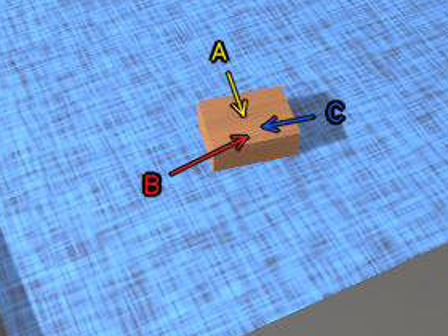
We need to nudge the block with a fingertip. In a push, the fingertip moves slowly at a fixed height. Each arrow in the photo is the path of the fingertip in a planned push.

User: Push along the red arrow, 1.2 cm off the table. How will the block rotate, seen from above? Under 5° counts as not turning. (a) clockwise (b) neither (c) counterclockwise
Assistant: c
